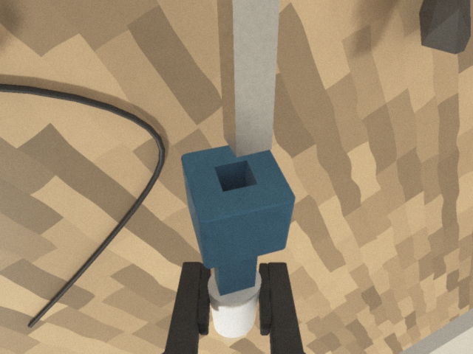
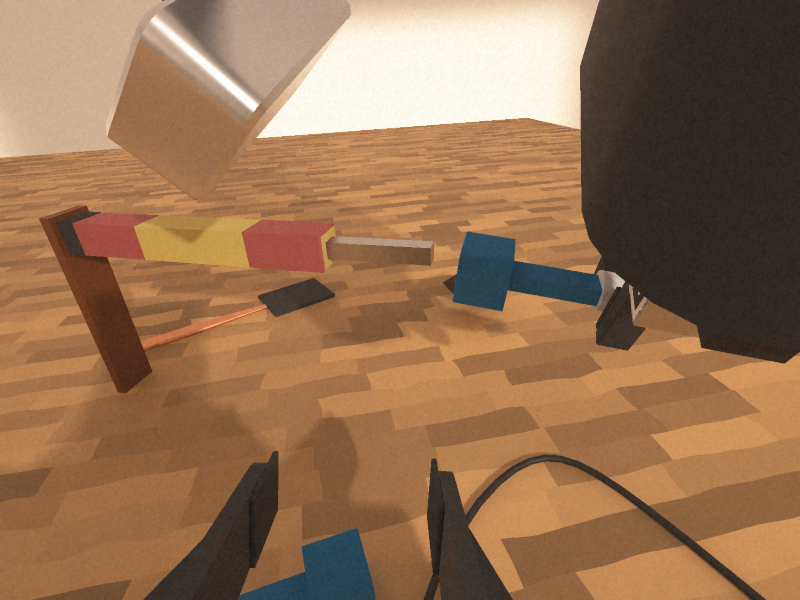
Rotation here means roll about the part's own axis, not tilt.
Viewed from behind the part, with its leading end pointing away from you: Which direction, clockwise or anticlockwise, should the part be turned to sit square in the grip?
anticlockwise
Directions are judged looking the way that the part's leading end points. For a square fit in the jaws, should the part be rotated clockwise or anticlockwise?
anticlockwise
